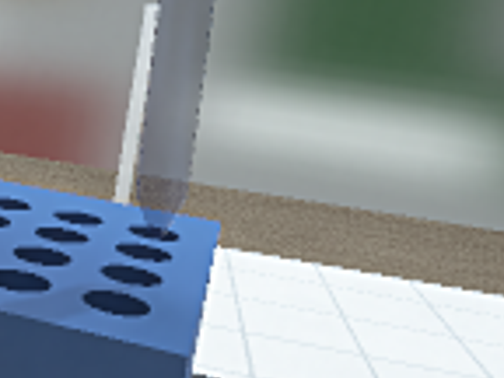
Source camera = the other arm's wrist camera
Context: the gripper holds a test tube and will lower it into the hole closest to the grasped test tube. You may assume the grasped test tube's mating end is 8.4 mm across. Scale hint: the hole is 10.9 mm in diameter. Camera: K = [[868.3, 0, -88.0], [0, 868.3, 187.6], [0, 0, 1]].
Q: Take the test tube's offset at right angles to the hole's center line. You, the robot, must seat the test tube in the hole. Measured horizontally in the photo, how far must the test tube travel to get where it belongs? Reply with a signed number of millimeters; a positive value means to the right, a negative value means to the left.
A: -3.0 mm
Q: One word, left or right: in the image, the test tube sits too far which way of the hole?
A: right
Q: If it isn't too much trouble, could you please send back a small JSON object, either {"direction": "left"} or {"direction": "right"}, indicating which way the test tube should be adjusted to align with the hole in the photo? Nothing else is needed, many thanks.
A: {"direction": "left"}
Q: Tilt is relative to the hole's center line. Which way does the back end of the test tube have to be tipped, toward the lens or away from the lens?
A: Away from the lens
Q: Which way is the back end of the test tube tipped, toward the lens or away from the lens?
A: Toward the lens
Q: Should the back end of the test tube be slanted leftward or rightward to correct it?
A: It should be slanted rightward.
